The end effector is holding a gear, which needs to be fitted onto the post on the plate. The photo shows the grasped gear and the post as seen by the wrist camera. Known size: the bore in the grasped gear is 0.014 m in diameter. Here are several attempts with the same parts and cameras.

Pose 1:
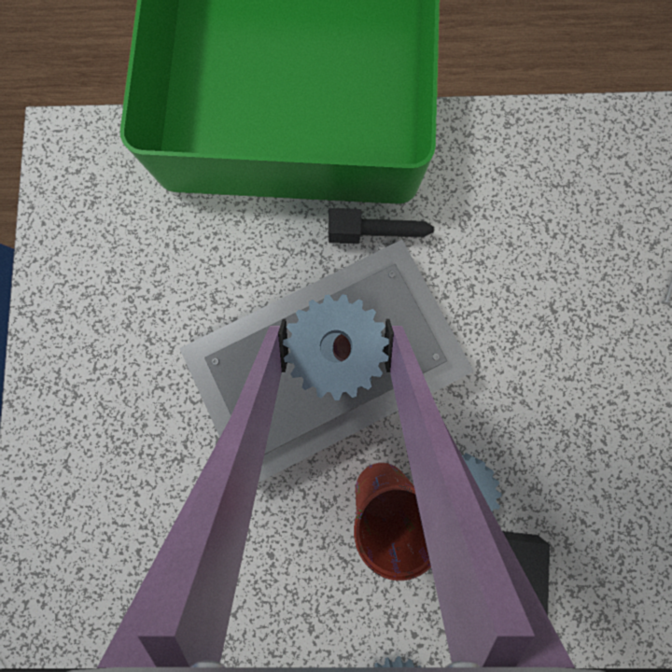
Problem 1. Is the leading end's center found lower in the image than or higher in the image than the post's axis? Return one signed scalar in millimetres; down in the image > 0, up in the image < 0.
2
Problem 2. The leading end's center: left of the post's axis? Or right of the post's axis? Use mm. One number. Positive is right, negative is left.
-5
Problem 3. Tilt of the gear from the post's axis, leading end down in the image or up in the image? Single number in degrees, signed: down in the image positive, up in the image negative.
0

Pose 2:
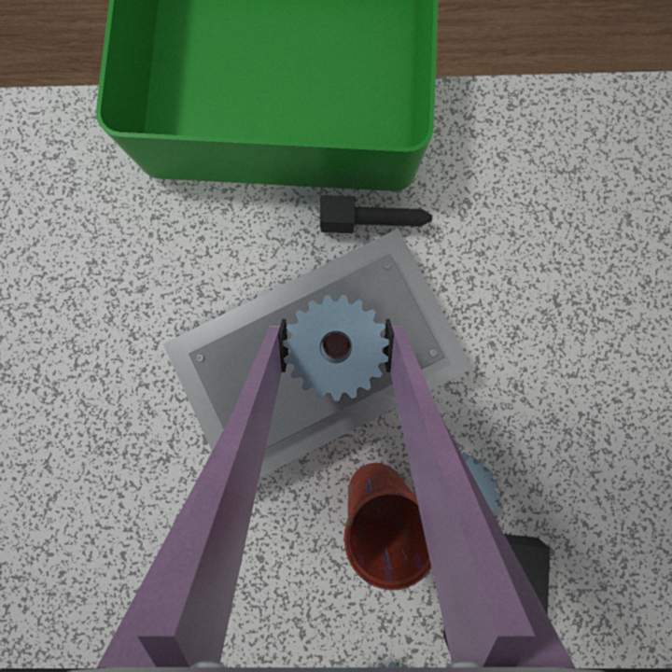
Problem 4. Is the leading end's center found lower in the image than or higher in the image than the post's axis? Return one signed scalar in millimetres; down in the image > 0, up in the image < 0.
3
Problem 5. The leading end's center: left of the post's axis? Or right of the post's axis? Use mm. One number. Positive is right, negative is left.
0
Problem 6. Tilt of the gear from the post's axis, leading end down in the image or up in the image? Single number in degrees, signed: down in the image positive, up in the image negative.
0

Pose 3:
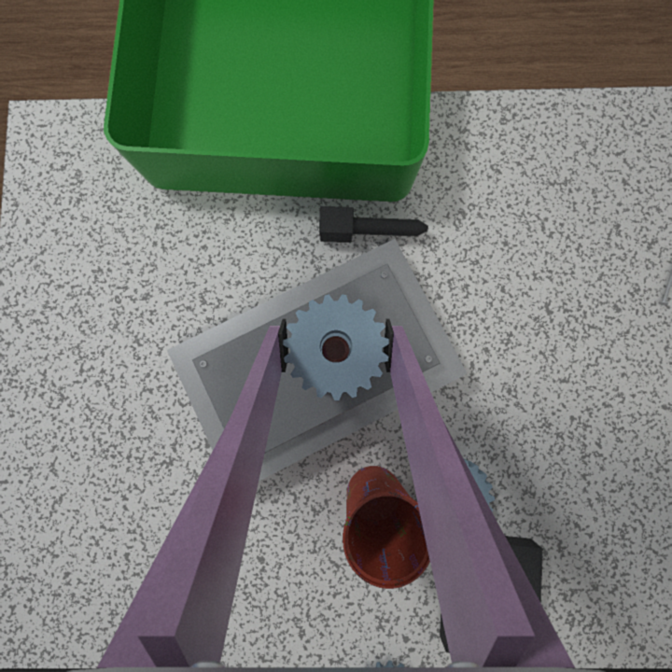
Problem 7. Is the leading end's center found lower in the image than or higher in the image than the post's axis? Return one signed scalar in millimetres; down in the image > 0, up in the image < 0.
0
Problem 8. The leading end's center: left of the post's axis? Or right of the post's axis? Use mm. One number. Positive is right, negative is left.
0
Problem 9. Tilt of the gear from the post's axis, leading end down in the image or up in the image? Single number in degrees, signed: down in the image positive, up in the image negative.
1

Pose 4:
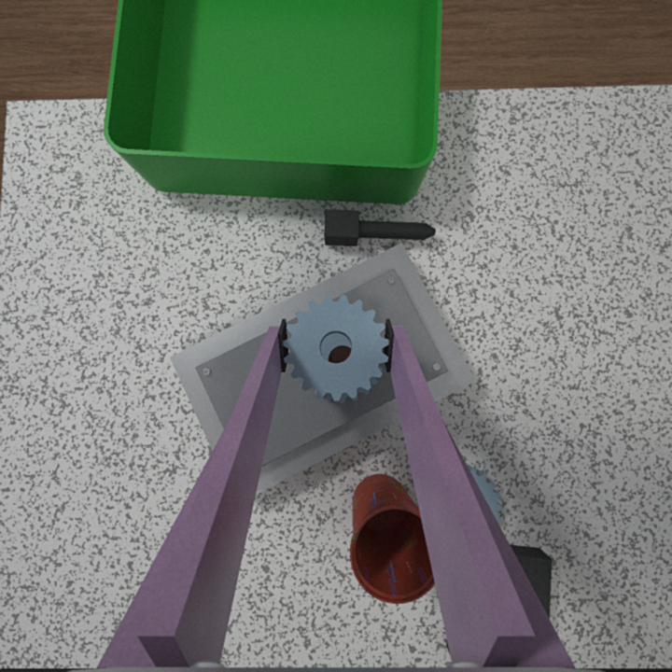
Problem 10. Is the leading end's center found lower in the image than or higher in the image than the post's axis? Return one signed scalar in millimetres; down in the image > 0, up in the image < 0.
-5
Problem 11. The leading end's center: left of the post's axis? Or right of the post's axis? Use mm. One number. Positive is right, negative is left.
-3
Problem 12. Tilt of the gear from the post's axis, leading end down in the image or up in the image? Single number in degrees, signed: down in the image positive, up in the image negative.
0

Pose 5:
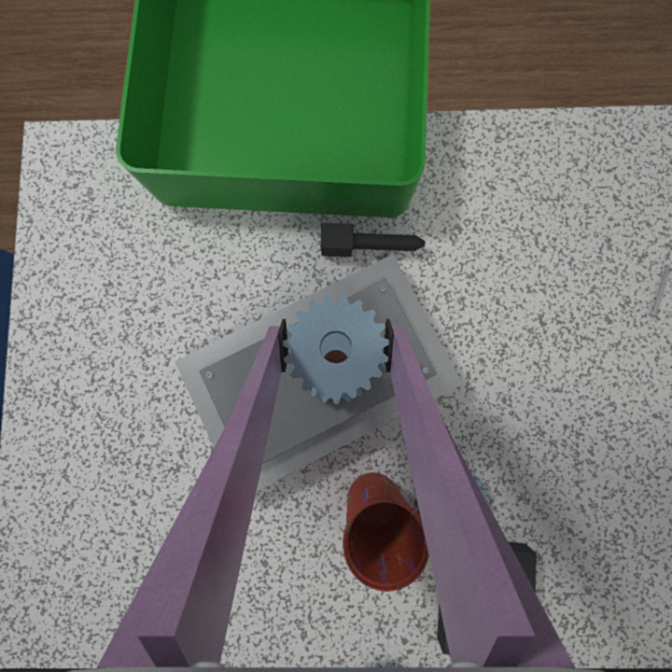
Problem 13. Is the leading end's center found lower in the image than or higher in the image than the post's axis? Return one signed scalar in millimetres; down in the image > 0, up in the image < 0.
-6
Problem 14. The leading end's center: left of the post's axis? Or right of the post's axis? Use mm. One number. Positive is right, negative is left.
0
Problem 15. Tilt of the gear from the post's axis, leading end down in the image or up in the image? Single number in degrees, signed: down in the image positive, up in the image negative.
-1

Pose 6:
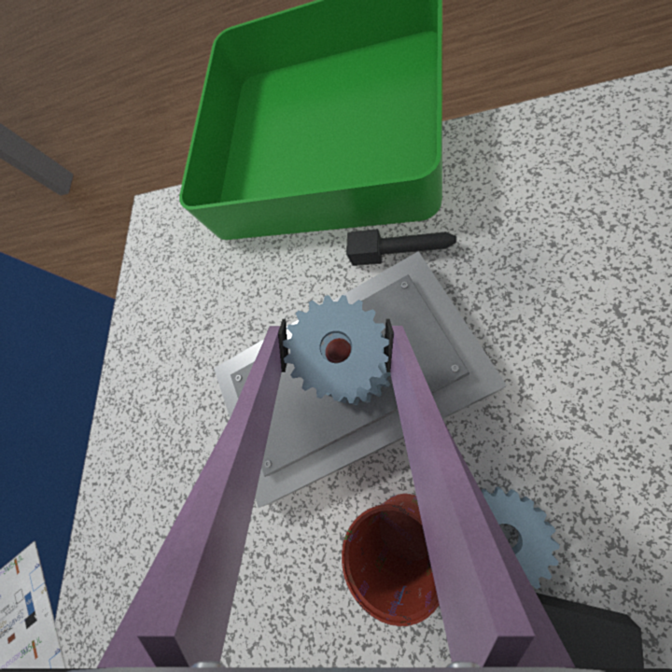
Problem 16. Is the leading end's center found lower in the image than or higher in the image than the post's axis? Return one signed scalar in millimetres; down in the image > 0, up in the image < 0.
1
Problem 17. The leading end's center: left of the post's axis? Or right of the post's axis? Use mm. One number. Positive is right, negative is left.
2
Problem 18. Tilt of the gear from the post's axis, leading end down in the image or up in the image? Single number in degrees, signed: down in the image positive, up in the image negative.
-11

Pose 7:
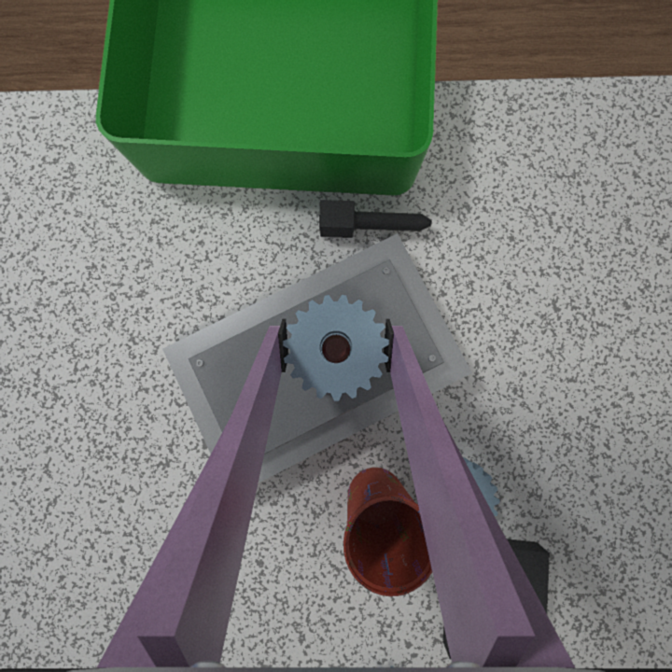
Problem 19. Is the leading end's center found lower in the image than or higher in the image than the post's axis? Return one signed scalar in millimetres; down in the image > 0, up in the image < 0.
0
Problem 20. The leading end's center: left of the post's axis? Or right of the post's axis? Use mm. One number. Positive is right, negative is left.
0
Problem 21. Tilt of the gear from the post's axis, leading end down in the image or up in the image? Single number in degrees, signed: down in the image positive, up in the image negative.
0
